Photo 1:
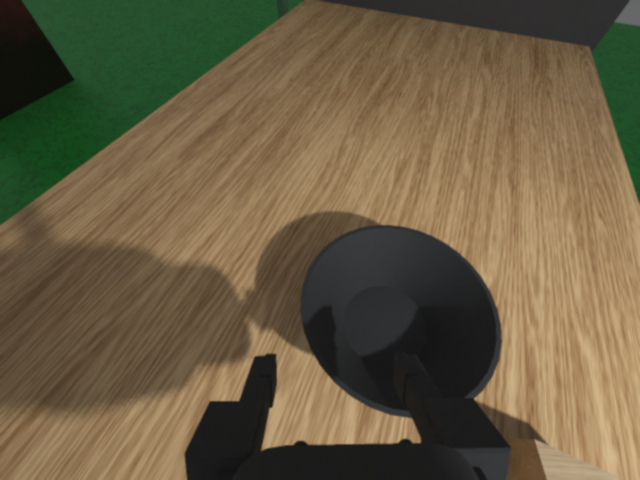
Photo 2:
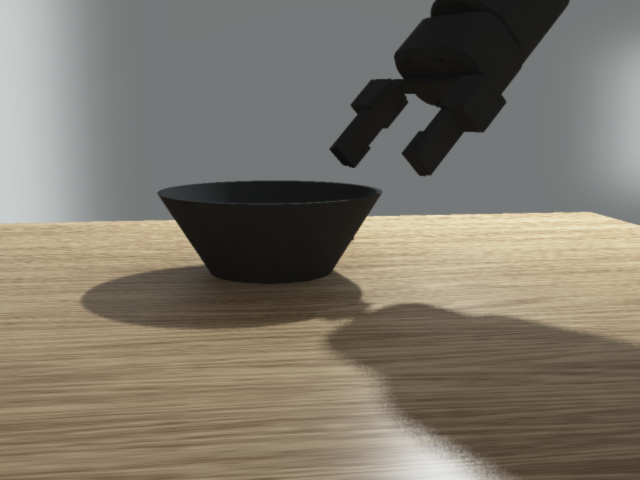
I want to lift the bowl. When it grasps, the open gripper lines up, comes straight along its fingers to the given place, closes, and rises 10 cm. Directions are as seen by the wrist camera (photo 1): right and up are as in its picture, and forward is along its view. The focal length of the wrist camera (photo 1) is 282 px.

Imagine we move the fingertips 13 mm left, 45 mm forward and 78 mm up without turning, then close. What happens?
The fingers miss it, and close on air.

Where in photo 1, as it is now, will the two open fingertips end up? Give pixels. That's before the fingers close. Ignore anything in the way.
(268, 233) and (360, 233)
